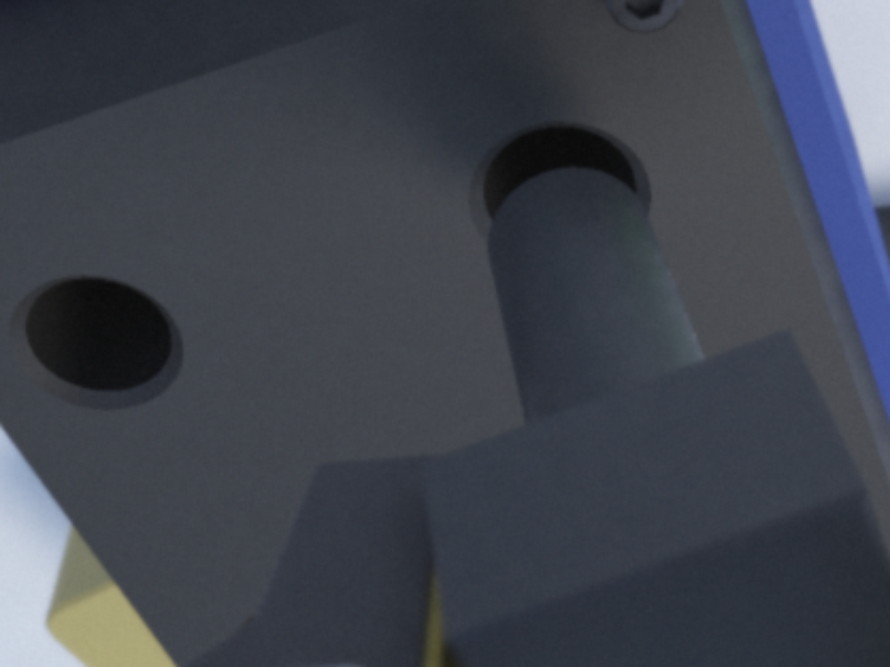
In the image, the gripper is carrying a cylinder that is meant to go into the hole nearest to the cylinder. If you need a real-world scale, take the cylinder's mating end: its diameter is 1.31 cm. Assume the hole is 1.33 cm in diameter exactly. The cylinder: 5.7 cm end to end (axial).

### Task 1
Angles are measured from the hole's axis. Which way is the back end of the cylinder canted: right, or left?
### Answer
It's canted right.

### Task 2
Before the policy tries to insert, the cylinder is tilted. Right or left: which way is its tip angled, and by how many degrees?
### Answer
Left, 7 degrees

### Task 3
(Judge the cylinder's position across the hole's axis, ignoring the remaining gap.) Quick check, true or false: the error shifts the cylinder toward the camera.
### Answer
True

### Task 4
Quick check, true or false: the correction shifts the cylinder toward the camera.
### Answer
False

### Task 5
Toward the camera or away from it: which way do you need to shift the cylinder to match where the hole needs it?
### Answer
Away

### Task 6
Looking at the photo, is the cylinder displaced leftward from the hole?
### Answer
No

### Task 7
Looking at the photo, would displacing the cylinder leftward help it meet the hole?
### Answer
Yes

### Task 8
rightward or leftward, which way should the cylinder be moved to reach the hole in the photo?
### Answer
leftward

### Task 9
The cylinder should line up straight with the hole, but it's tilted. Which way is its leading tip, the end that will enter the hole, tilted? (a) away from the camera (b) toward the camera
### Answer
a

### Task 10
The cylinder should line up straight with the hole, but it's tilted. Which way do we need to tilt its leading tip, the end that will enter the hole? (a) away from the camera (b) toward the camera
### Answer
b
